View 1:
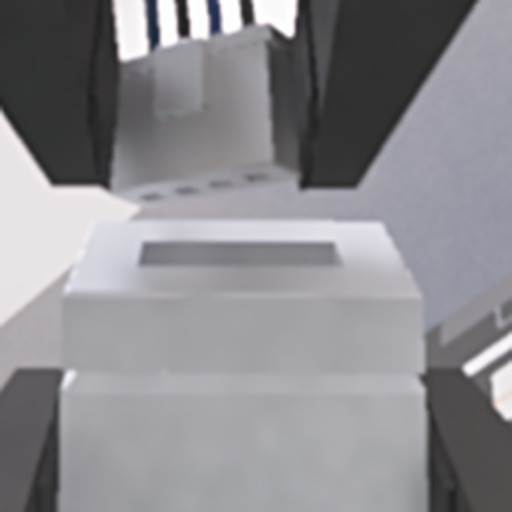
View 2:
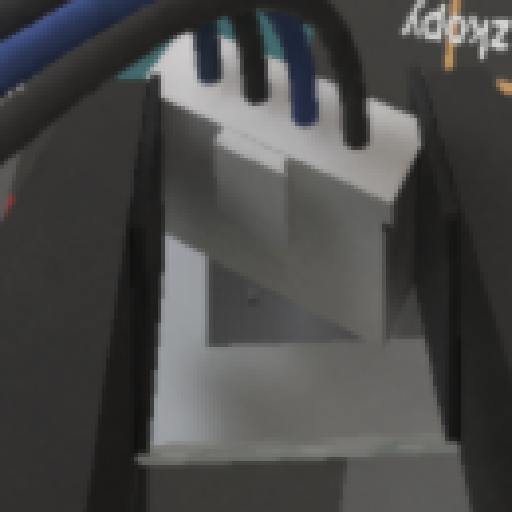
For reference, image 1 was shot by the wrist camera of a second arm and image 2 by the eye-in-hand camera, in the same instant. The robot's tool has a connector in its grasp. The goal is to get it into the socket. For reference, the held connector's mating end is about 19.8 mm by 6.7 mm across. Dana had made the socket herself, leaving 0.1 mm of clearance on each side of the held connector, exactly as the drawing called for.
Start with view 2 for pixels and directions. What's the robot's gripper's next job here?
Swing the connector's tail end 2.3° to the right and 31.0° toward the bottom of the picture, pivoting on its leading end. Twist it 30.7° anticlockwise, as seen from its tail end. Shift the connector 3.7 mm to the right and 1.5 mm toward the bottom of the picture. Then push it straight in.

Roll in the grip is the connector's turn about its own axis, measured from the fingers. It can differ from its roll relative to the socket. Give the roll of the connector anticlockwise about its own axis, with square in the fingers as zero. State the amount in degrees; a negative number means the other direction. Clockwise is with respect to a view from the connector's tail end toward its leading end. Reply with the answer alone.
-31.0

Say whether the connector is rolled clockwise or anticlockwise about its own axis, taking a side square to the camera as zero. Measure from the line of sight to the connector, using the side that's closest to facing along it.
clockwise
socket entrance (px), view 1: (239, 253)
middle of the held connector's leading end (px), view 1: (203, 187)
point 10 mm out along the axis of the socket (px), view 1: (239, 150)
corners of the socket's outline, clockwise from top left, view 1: (142, 240), (335, 240), (344, 267), (136, 266)
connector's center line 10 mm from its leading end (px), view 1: (201, 92)
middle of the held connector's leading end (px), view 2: (285, 252)
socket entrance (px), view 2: (330, 287)
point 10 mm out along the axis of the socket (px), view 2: (336, 267)
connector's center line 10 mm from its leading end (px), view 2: (282, 151)
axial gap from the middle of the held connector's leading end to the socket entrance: 5.9 mm
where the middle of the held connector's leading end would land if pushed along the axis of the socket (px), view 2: (284, 264)
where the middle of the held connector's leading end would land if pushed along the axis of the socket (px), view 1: (203, 247)
